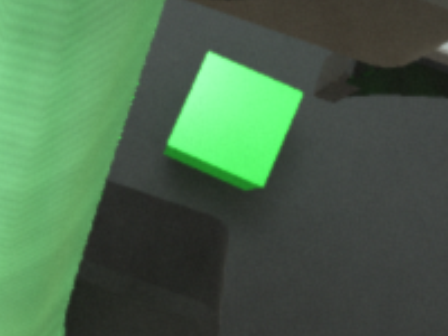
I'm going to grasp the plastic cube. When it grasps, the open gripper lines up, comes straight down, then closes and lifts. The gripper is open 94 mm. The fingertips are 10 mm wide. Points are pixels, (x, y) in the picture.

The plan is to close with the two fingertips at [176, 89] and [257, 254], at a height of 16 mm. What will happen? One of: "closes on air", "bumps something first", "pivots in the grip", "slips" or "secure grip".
slips
